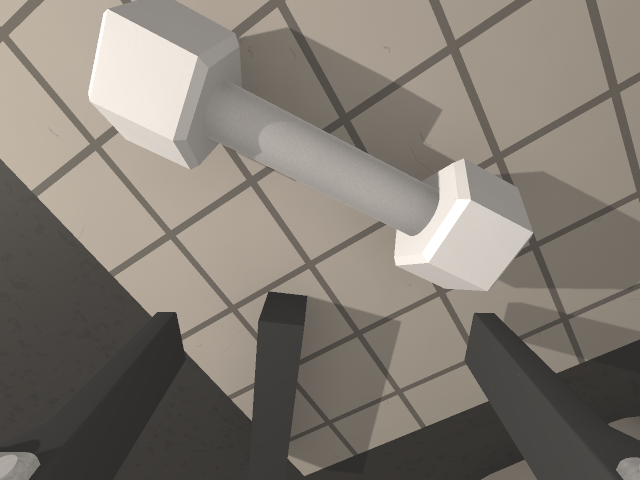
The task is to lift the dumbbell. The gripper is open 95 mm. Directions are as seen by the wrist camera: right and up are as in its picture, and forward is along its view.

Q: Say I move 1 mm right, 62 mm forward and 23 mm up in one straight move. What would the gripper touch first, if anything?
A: The dumbbell

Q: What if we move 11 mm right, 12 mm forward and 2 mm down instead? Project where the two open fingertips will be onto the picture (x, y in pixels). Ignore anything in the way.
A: (225, 332) and (482, 333)

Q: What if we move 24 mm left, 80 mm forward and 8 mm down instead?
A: (204, 306) and (362, 306)

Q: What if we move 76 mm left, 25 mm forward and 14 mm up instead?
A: (26, 283) and (254, 283)

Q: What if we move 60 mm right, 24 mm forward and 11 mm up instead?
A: (354, 291) and (587, 292)
